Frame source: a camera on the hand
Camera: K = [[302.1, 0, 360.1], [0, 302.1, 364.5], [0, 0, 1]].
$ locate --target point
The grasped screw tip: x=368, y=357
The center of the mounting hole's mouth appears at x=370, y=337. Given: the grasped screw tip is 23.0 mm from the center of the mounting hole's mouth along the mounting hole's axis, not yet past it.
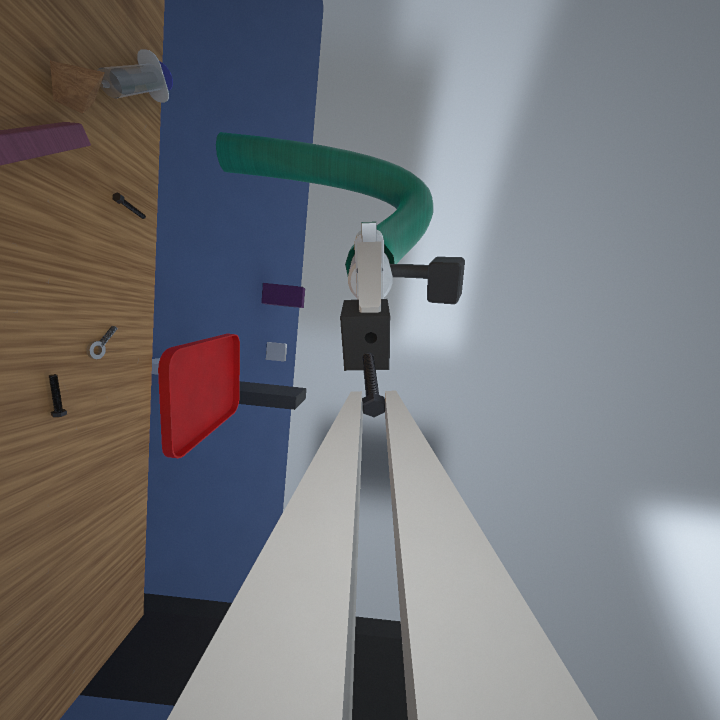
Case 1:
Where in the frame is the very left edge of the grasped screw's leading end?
x=362, y=357
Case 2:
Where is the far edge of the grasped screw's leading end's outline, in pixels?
x=368, y=361
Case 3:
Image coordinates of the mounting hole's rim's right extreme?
x=377, y=337
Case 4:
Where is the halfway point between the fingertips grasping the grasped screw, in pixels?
x=373, y=402
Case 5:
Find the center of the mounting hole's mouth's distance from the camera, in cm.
17.6 cm
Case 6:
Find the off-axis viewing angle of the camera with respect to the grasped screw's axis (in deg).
34°
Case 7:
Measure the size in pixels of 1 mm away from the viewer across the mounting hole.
1.6
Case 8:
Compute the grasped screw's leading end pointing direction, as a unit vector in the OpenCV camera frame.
[-0.04, -0.58, 0.82]
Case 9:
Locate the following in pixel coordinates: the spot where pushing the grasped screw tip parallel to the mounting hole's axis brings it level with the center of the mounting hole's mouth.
x=368, y=337
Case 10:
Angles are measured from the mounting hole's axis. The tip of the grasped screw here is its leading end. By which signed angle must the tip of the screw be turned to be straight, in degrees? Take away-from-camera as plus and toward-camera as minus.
+5°
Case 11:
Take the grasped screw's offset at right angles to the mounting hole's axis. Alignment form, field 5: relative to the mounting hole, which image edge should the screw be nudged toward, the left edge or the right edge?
Right edge
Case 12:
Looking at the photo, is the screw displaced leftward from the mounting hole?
Yes
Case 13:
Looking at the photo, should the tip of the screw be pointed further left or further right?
It should be pointed further right.
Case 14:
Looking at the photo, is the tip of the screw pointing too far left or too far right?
It's pointing too far left.
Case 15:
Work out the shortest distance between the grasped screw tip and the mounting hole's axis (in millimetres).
1.6 mm
